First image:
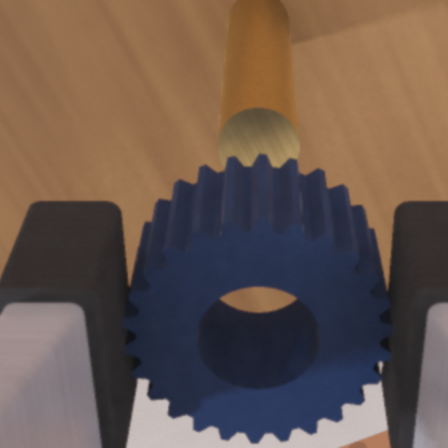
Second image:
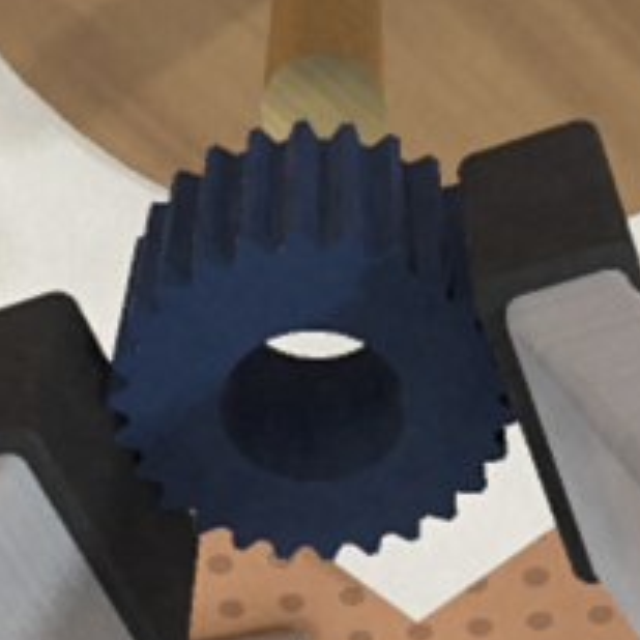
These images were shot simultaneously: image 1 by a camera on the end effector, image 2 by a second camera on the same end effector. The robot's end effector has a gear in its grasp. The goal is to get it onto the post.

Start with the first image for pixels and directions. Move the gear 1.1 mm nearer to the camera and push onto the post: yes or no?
Yes. It's already straight, so go ahead.
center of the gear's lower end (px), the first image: x=258, y=265
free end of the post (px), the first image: x=258, y=146
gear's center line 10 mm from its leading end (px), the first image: x=258, y=308
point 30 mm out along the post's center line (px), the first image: x=258, y=239
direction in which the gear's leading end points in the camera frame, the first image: [-0.01, -0.56, 0.83]
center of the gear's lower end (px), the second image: x=316, y=288
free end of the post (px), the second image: x=324, y=111
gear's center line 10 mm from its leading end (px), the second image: x=314, y=357
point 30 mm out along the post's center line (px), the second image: x=321, y=268
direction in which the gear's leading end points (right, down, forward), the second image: [0.00, -0.61, 0.79]
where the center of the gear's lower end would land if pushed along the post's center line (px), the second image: x=320, y=101
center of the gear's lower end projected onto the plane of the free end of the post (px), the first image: x=258, y=153
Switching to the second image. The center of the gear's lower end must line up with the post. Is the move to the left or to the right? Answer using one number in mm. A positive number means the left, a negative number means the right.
-0.4
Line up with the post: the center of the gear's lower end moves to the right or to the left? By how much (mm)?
0.4 mm right
